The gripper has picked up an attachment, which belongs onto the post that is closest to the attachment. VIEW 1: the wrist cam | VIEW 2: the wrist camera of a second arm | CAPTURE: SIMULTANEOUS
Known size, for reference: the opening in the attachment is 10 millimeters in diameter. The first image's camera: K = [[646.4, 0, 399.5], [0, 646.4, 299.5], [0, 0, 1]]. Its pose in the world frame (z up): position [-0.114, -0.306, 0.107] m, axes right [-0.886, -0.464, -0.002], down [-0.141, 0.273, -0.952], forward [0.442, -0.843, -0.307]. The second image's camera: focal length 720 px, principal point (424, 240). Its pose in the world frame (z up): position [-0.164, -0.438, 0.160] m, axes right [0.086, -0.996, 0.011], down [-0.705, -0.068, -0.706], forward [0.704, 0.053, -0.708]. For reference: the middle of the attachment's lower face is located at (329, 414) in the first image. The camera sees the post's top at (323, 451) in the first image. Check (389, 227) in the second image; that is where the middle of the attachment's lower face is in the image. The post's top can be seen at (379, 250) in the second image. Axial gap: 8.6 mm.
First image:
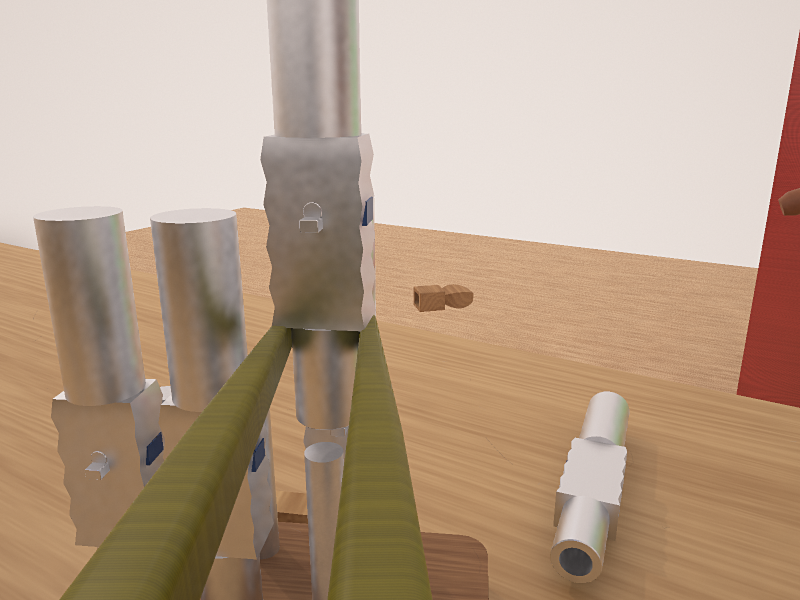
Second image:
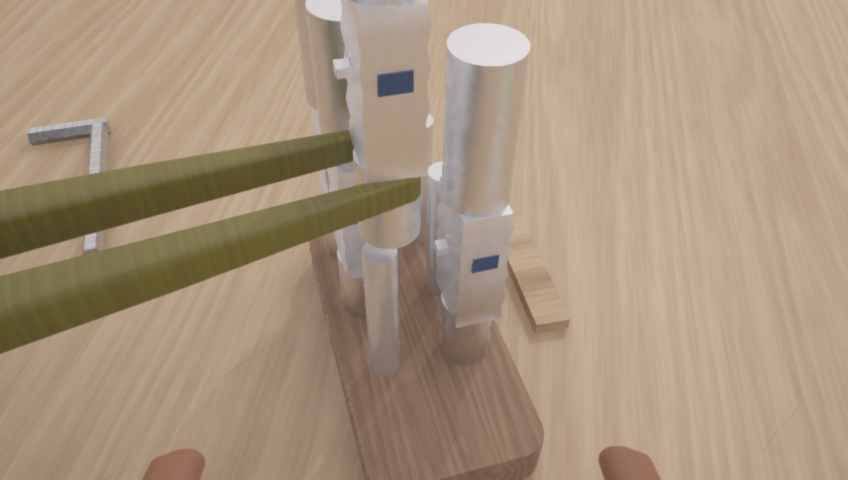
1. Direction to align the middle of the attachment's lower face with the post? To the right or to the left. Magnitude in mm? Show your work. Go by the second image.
Lower end at (389, 227), post at (379, 250)
Gap along the axis ≈ 8.6 mm
Pushed straight on, it lands at (390, 251)
Its miss has a component of 10.8 px to the right
Scale that way ≈ 3.84 px/mm
Offset = 10.8 / 3.84 = 2.8 mm
Answer: 2.8 mm left
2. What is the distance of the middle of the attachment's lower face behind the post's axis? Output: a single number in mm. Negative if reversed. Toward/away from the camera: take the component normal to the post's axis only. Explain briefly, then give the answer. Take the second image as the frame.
The second image: lower end at (389, 227), post at (379, 250)
The first image: lower end at (329, 414), post at (323, 451)
Let g be the gap along the axis, d the offset away from the second image's camera, and s the offset to the right in the second image
s ≈ 2.8 mm
In the second image it looks 5.6 mm out along the axis: 0.7 g + 0.72 d - 0.01 s = 5.6
In the first image it looks 1.7 mm across the axis (right is positive): -0.89 d + 0.45 s = 1.7
Solving: g = 8.5 mm, d = -0.5 mm
Answer: -0.5
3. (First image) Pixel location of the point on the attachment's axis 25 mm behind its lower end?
(325, 314)
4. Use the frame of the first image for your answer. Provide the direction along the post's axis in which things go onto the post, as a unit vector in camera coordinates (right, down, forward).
[0.00, 0.95, 0.31]
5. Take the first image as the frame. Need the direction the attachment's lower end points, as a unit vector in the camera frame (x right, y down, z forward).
[0.00, 0.95, 0.31]
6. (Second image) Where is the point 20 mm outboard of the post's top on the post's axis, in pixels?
(376, 192)
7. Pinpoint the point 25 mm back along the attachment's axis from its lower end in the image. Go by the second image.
(387, 148)
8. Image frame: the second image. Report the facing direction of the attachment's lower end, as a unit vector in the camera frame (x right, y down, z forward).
[-0.01, 0.71, 0.71]
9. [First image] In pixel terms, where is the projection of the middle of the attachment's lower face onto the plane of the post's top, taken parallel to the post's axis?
(330, 446)
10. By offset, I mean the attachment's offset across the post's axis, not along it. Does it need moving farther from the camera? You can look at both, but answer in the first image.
No.
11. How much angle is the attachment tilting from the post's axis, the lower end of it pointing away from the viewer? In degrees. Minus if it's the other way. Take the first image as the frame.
0
